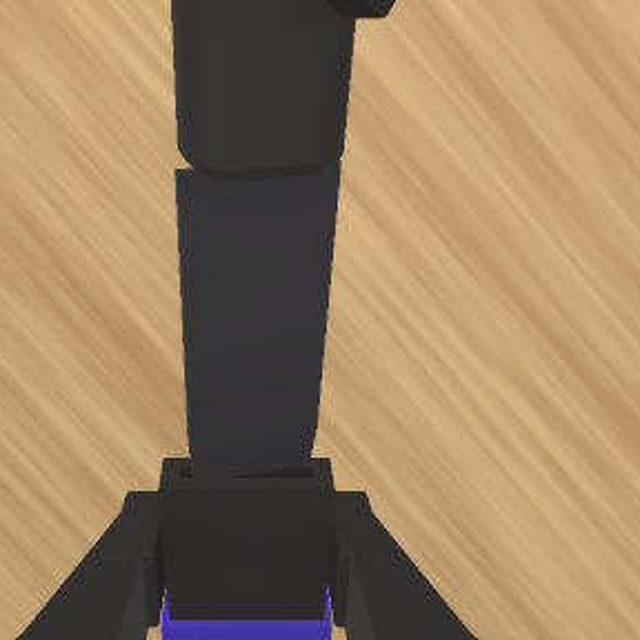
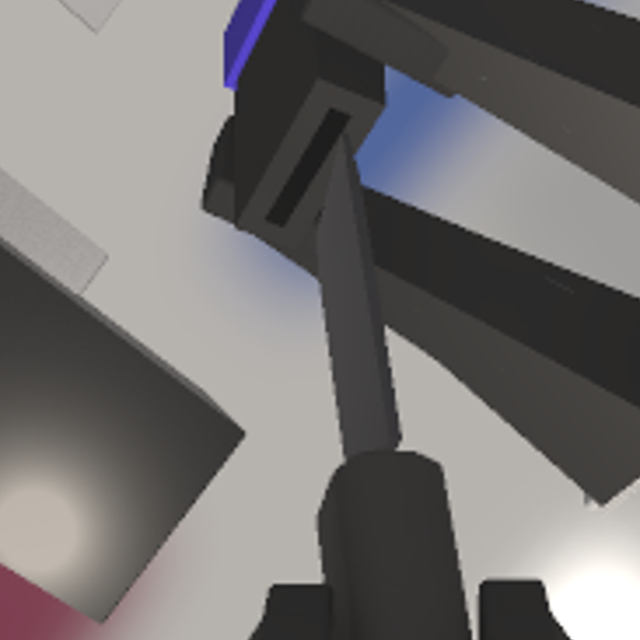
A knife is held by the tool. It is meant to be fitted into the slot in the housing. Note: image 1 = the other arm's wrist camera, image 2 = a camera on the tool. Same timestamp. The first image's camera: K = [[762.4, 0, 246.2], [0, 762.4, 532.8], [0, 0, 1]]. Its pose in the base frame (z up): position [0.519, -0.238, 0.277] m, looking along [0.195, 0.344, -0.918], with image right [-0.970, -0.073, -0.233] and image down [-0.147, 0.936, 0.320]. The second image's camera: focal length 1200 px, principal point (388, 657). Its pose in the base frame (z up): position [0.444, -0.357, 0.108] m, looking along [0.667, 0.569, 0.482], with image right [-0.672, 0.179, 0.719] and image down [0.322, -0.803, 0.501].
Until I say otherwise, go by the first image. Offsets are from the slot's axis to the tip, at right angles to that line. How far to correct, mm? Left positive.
1.0 mm

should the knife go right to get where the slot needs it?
no

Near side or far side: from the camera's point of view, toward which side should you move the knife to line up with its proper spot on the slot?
Far side

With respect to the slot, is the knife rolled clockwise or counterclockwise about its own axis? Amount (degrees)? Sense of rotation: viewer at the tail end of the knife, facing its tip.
14.9° counterclockwise

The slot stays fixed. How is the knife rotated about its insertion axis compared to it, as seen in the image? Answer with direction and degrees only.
counterclockwise 14.9 degrees

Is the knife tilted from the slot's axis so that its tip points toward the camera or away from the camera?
away

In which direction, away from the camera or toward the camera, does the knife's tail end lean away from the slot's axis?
toward
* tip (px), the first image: (252, 472)
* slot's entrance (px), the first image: (246, 472)
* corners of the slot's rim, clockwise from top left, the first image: (181, 467), (312, 467), (313, 477), (179, 477)
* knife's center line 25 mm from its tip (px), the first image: (255, 342)
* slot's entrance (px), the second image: (305, 170)
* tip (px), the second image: (331, 186)
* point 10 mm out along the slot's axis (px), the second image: (306, 223)
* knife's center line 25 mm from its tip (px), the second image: (352, 326)
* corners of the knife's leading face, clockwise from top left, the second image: (342, 132), (348, 132), (321, 235), (316, 234)
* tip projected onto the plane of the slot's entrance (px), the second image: (330, 174)
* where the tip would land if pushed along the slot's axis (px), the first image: (252, 483)
